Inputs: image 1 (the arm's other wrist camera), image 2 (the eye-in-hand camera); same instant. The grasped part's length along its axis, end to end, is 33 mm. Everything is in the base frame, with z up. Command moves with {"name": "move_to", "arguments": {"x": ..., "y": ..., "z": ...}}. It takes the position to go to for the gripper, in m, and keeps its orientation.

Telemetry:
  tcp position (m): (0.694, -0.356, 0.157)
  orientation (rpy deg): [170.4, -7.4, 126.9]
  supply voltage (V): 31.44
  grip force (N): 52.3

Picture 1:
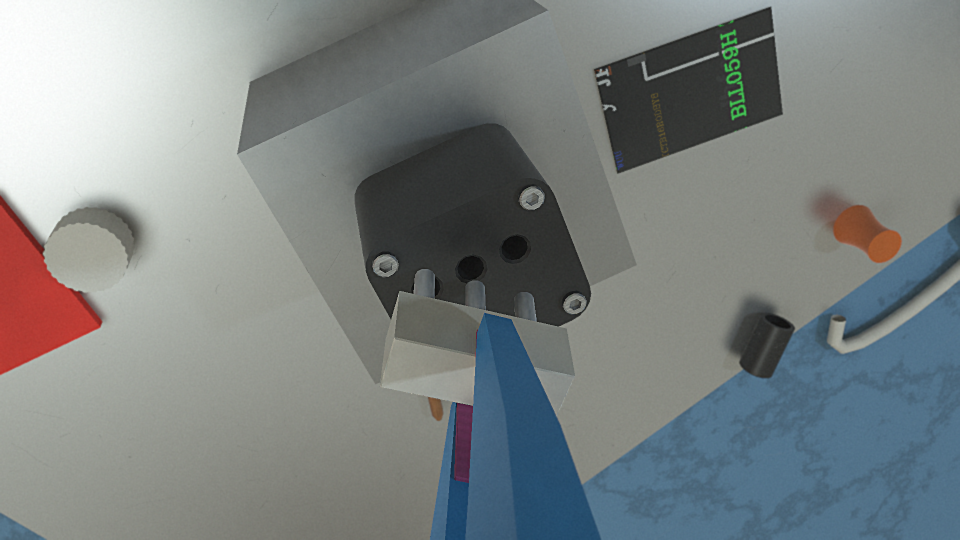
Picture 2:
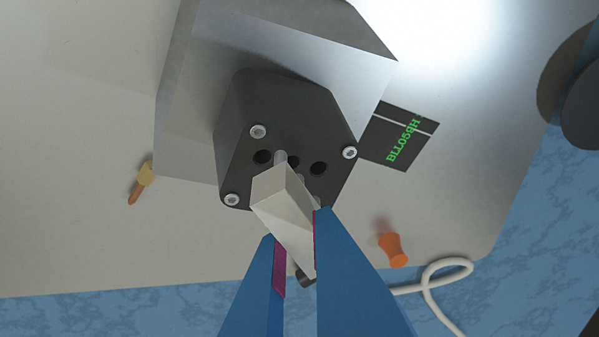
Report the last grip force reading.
52.3 N
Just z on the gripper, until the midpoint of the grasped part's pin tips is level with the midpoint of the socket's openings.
{"name": "move_to", "arguments": {"x": 0.694, "y": -0.356, "z": 0.144}}
